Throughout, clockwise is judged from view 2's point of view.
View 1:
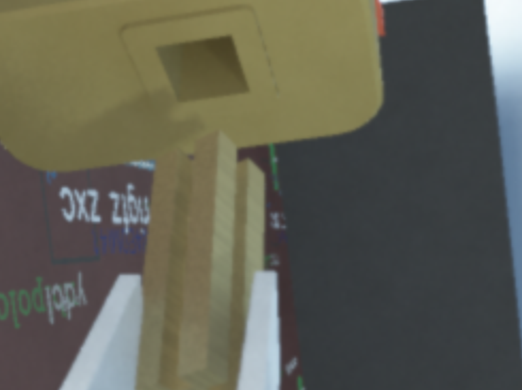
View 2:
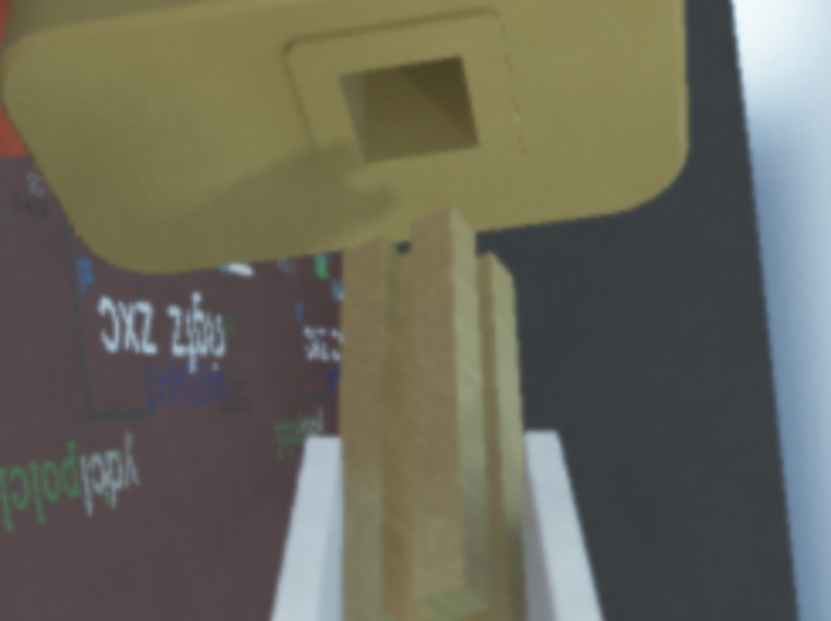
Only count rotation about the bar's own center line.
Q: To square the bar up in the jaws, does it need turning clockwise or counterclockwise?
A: Clockwise
